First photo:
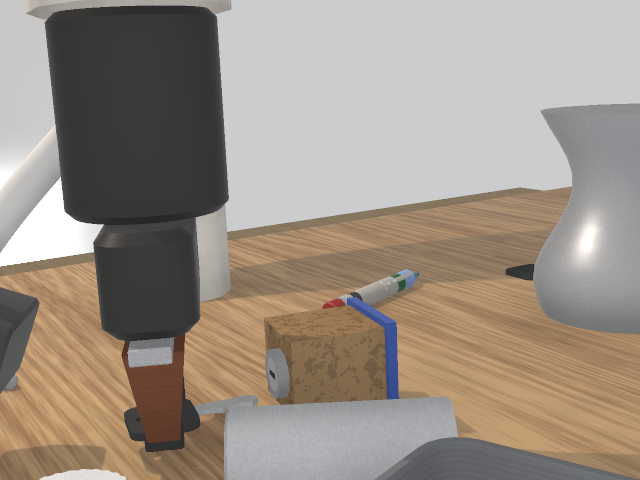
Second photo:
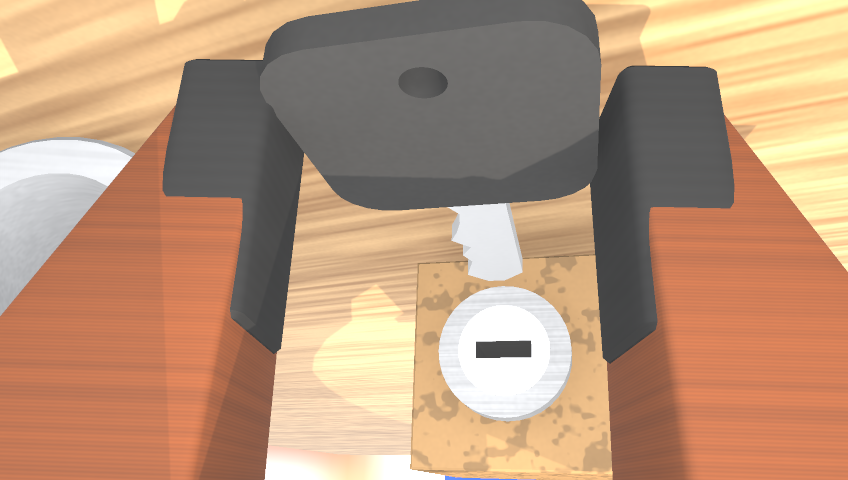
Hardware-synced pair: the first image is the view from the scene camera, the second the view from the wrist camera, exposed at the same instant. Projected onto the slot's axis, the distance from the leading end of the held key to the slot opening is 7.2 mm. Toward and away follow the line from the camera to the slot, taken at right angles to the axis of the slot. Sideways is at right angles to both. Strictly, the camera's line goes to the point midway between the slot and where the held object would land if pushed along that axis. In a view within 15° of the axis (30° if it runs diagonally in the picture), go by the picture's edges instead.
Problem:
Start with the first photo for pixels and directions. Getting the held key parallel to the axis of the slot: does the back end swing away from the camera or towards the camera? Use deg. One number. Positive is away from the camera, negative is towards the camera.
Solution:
-0.6
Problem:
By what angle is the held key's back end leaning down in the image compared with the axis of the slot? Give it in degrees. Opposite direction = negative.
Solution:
1.4
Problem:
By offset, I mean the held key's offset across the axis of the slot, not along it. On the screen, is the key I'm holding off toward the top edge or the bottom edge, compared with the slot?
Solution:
bottom
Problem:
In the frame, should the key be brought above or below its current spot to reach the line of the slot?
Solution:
Above
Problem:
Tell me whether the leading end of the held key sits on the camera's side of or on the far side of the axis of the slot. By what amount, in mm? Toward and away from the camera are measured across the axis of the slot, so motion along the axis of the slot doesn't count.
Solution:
Far side, 4 mm
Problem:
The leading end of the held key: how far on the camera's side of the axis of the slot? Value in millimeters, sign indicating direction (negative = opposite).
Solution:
-4
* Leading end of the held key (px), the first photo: (257, 399)
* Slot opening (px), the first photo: (272, 374)
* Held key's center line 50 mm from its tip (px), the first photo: (136, 424)
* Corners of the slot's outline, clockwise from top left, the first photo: (269, 368), (275, 374), (275, 380), (269, 373)
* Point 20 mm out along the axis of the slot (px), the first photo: (225, 382)
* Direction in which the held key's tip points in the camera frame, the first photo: [0.94, -0.14, 0.32]
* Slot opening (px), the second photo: (503, 349)
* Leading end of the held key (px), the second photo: (496, 273)
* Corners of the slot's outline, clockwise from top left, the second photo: (476, 341), (531, 340), (531, 357), (476, 358)
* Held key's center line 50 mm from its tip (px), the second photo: (418, 52)
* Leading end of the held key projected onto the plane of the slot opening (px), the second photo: (502, 288)
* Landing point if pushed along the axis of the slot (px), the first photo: (273, 396)
